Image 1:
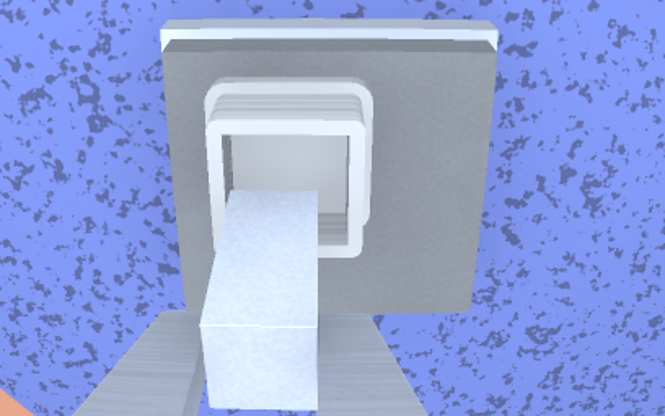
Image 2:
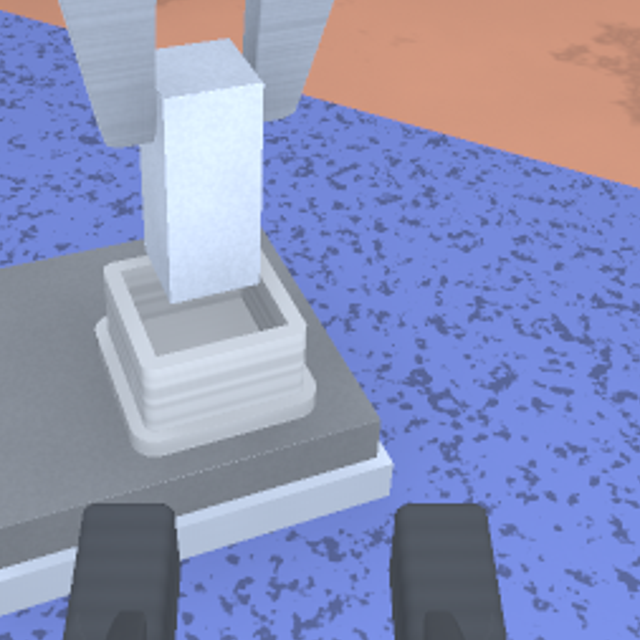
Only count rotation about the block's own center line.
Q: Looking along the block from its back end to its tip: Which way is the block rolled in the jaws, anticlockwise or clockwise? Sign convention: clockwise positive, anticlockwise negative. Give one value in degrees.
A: 0
